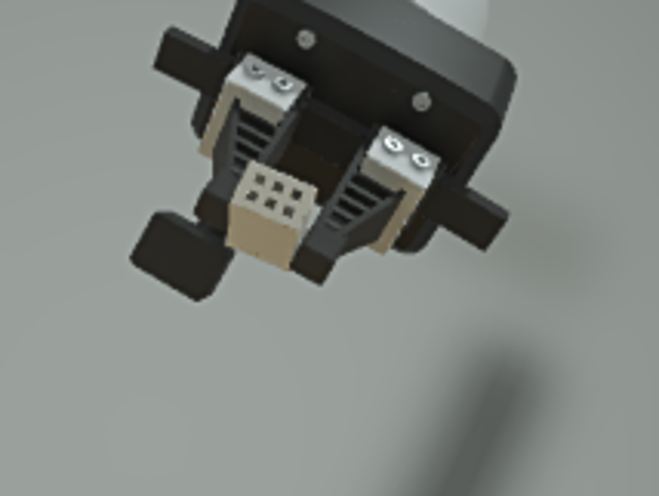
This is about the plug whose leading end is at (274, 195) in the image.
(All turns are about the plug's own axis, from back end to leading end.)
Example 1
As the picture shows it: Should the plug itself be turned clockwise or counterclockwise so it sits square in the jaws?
clockwise

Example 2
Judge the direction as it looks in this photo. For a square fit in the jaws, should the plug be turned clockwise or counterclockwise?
clockwise

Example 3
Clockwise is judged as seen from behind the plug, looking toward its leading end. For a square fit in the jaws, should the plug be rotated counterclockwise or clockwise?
counterclockwise
